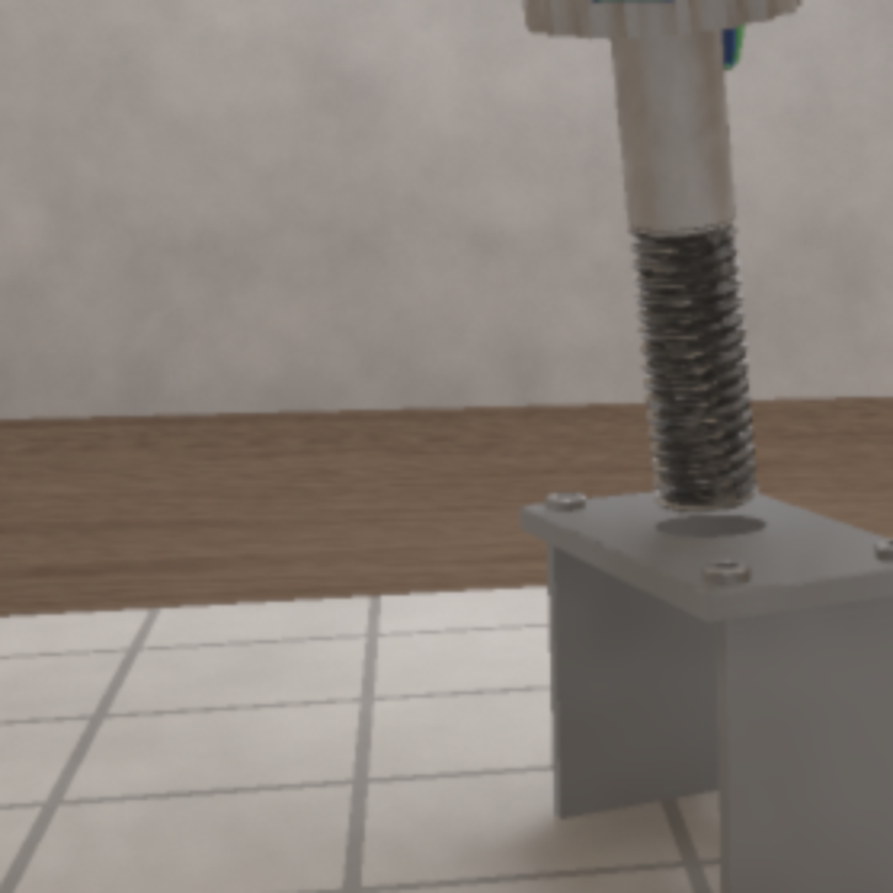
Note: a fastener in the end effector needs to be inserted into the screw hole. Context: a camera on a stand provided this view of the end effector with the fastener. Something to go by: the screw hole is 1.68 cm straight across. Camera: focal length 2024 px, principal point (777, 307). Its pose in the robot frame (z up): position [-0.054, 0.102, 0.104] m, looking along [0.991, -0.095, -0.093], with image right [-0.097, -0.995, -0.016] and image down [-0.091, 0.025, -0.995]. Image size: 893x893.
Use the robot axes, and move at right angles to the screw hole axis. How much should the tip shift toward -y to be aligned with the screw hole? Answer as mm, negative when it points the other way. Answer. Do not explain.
+0.6
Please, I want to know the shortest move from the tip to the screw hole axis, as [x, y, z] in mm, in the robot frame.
[0.5, -0.6, 0.0]
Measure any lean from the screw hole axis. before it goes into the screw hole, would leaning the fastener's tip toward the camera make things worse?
no
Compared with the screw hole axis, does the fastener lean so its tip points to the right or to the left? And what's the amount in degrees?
Right, 4 degrees
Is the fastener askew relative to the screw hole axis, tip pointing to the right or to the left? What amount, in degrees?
Right, 4 degrees
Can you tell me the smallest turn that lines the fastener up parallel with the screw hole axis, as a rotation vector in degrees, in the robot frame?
[4, 11, 0]
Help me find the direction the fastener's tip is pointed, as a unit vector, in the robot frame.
[0.19, -0.07, -0.98]
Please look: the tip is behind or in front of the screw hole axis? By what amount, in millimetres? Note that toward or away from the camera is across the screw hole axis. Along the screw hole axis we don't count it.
Hard to tell from this view: probably between 4.0 mm in front and 7.0 mm behind. I'd look again from closer, or from another side.
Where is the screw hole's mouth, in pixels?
(711, 525)
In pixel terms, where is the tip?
(706, 495)
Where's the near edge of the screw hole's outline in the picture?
(711, 537)
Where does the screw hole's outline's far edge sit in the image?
(710, 514)
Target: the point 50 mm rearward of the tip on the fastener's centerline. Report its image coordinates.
(677, 167)
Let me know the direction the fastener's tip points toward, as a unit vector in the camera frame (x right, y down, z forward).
[0.07, 0.96, 0.28]
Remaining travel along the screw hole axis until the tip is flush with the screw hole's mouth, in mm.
4.6 mm
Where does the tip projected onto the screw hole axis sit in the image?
(710, 494)
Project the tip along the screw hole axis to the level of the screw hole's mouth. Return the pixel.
(707, 526)
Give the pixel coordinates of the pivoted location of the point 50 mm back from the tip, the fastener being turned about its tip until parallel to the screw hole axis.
(699, 158)
